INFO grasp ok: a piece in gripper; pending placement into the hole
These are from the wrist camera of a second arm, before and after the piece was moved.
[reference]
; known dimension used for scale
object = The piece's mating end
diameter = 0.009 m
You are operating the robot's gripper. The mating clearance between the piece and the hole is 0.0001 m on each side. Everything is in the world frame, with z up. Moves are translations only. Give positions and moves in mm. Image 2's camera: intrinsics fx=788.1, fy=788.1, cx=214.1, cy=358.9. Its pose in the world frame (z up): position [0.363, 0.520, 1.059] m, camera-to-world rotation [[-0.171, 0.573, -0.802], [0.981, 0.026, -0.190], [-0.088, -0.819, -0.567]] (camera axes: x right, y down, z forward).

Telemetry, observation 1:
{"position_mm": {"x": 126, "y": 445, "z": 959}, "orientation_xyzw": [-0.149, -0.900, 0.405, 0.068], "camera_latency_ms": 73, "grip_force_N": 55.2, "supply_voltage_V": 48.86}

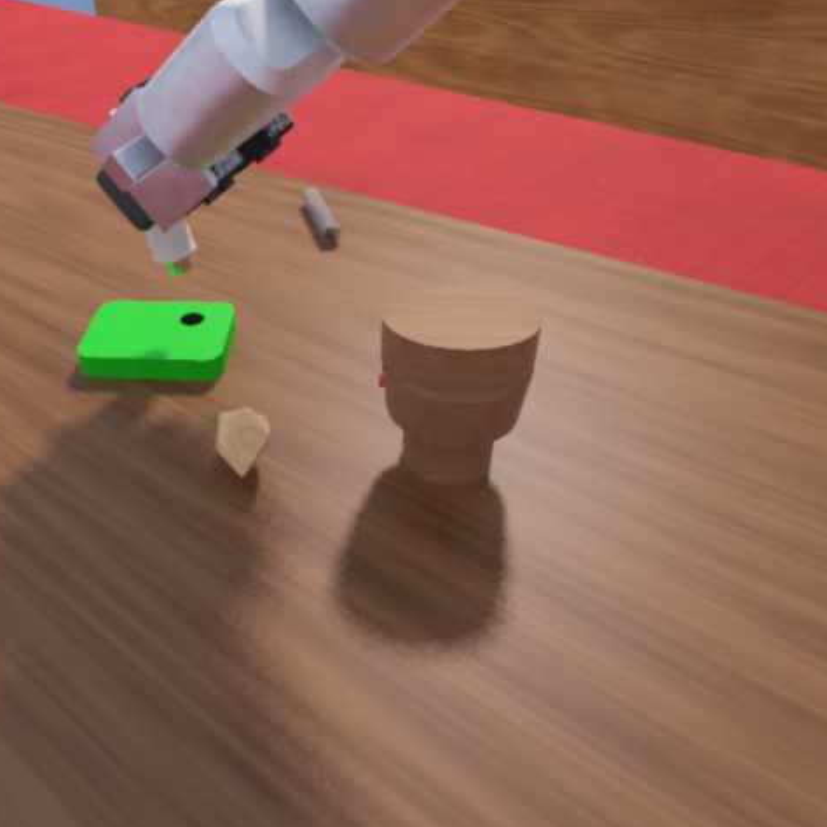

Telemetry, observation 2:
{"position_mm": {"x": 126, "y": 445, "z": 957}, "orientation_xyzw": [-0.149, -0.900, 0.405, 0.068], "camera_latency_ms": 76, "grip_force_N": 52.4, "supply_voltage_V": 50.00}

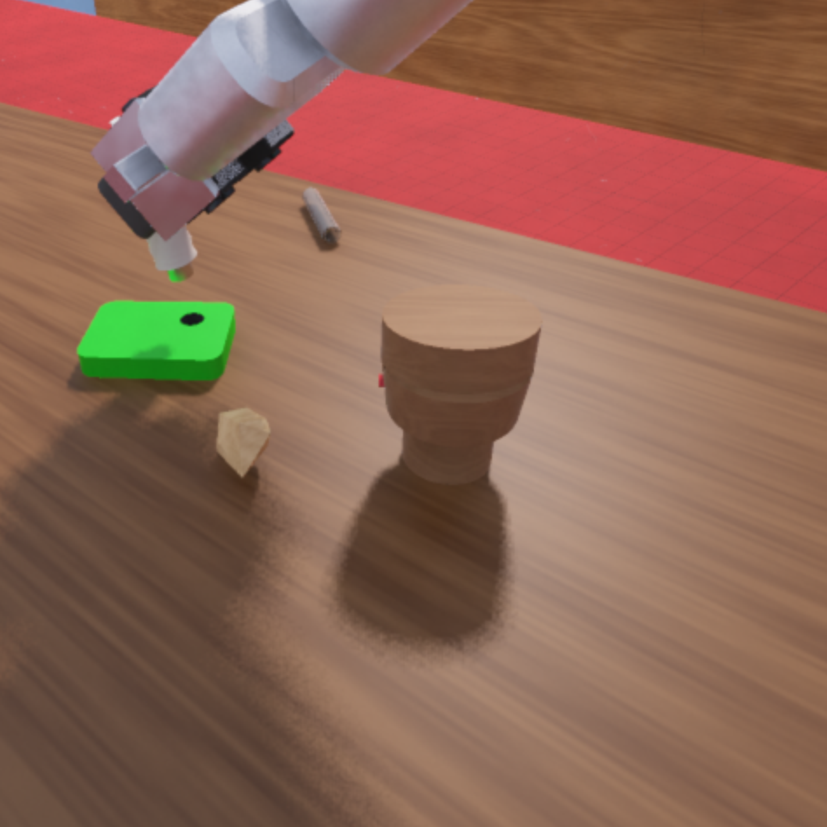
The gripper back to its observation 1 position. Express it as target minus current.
{"x": 0, "y": 0, "z": 2}
